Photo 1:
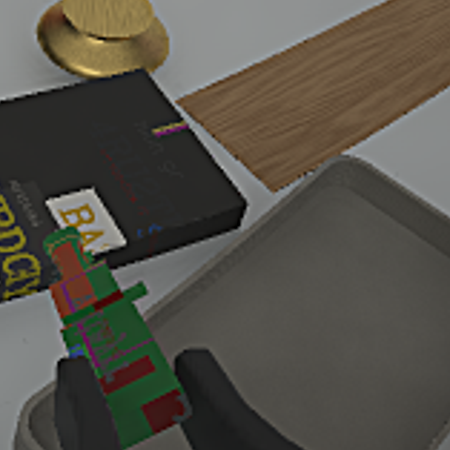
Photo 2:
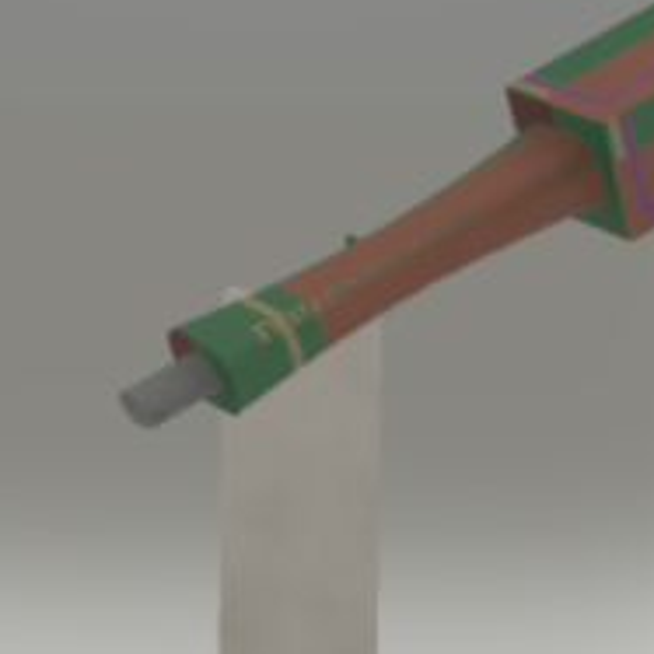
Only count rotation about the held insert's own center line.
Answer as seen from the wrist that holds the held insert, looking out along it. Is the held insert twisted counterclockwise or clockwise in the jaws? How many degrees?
27° counterclockwise
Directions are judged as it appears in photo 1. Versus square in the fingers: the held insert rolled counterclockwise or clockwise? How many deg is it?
27° counterclockwise
